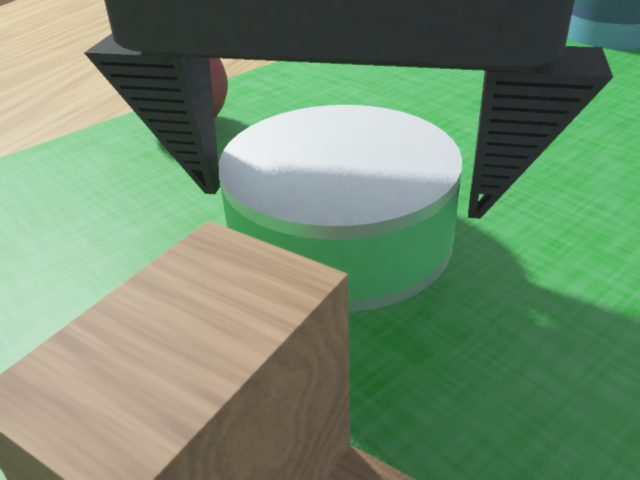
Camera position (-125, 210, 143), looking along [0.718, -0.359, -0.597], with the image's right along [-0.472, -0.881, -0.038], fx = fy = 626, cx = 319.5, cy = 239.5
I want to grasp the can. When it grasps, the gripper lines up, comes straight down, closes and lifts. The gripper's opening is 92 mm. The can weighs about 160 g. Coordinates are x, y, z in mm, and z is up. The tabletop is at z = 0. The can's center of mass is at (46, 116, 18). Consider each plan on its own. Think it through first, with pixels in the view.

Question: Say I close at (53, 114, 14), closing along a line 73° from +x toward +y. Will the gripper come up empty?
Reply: Open fingertips: (214, 212) and (449, 178)
Their height above the table: 14 mm
Way in: clear.
The fingers overlap it by 21 mm from their tips.
Width at the pads: 84 mm
Once gripped, the pads press on it about 5° from head-on.
Weight: about 160 g
Center of mass: (340, 197), 7 mm horizontally from the middle of where it's gripped
The pads can hold that.
Answer: No

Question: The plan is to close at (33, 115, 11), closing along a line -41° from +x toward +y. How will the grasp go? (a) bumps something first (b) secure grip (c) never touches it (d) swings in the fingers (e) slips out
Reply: Open fingertips: (332, 314) and (378, 164)
Their height above the table: 11 mm
Way in: a finger hits the can at (374, 108).
Answer: a

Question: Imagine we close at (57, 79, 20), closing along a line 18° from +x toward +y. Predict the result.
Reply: Open fingertips: (323, 120) and (507, 193)
Their height above the table: 20 mm
Way in: clear.
The fingers overlap it by 15 mm from their tips.
They meet a corner or a slope.
That's too steep for friction to hold.
Answer: It slips out as the fingers close.

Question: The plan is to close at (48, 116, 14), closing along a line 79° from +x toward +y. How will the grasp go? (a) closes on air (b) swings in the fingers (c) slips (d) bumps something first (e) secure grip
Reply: Open fingertips: (216, 229) and (448, 181)
Their height above the table: 14 mm
Way in: clear.
The fingers overlap it by 21 mm from their tips.
Width at the pads: 84 mm
Once gripped, the pads press on it head-on.
Weight: about 160 g
Center of mass: (340, 197), 2 mm horizontally from the middle of where it's gripped
The pads can hold that.
Answer: e

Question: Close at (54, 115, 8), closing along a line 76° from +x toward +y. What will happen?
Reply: Open fingertips: (213, 227) and (442, 187)
Their height above the table: 8 mm
Way in: clear.
The fingers overlap it by 27 mm from their tips.
Width at the pads: 84 mm
Once gripped, the pads press on it about 5° from head-on.
Weight: about 160 g
Center of mass: (340, 197), 9 mm horizontally from the middle of where it's gripped
The pads can hold that.
Answer: It's held firmly, and lifts cleanly.
